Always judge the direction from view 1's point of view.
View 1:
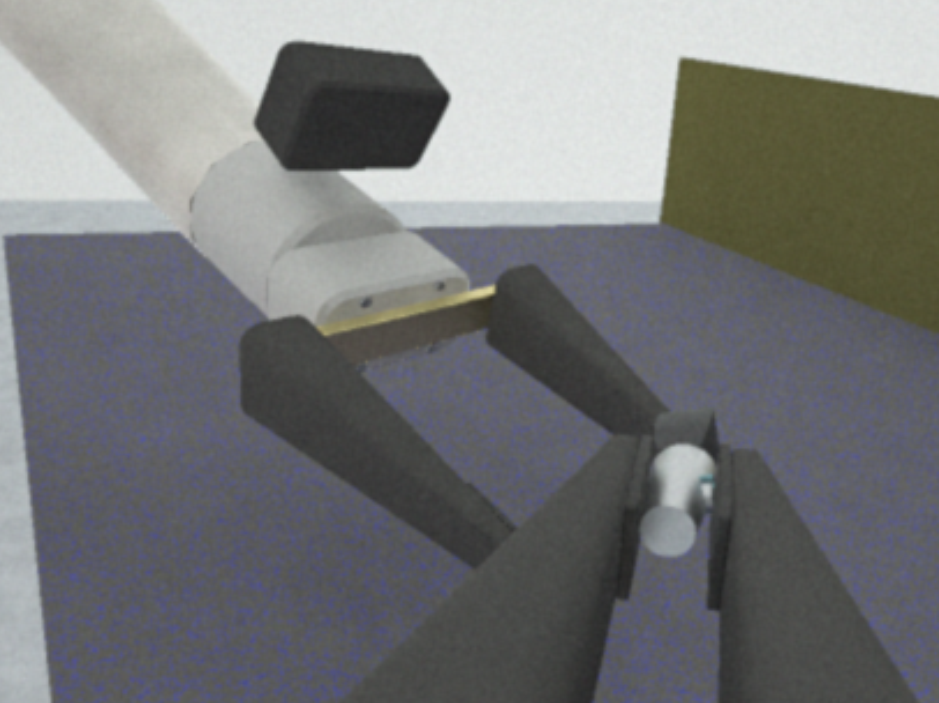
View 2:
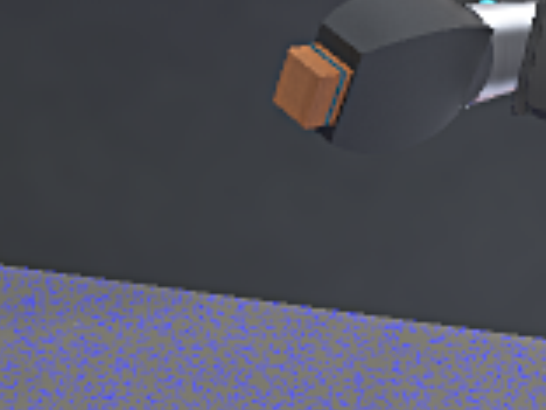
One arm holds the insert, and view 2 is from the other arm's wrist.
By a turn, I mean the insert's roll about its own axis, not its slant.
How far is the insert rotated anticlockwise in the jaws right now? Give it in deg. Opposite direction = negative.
15
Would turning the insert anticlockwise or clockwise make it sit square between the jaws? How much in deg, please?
clockwise, 15 degrees
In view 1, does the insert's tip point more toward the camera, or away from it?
away
